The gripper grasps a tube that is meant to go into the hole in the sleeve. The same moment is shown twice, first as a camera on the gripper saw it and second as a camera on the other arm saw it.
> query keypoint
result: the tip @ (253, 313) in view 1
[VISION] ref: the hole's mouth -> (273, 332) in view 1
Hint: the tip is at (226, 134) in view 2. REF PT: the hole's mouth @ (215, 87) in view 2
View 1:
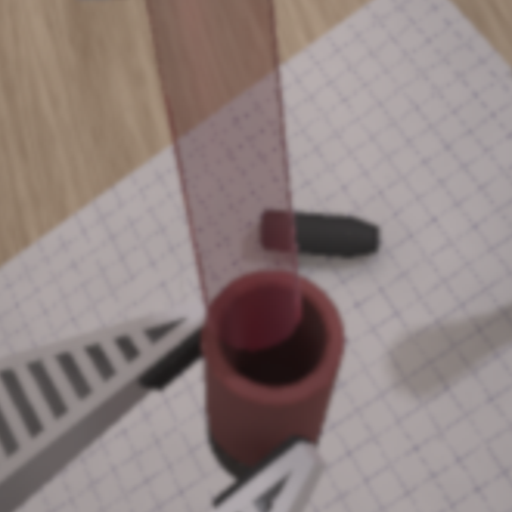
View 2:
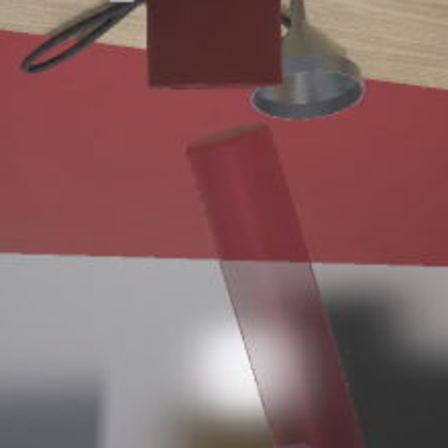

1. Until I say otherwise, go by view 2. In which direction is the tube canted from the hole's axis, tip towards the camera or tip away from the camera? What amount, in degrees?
2.8° towards
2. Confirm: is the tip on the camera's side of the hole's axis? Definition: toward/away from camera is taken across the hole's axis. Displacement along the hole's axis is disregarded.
yes
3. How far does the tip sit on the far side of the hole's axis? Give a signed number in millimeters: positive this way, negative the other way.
-3
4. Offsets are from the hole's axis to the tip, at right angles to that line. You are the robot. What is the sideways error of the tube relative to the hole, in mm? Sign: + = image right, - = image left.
+2 mm
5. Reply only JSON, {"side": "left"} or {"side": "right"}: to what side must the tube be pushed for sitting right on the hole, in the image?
{"side": "left"}
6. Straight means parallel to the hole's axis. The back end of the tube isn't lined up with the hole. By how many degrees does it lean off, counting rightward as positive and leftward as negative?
+15.5°
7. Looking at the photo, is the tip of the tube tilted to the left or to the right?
To the left.
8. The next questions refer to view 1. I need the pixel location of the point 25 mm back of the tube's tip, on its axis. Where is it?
(237, 195)
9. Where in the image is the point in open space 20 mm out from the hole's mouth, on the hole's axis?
(279, 275)
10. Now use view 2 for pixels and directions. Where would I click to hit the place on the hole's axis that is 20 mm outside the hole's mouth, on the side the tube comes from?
(217, 207)
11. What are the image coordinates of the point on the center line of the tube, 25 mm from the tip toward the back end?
(270, 280)
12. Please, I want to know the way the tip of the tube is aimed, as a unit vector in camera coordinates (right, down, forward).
[-0.29, -0.96, -0.03]
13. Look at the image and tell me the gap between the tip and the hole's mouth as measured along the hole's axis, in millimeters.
8
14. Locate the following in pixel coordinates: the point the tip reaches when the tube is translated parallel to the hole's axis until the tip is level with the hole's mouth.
(225, 87)
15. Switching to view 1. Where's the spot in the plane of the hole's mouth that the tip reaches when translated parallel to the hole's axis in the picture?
(252, 334)
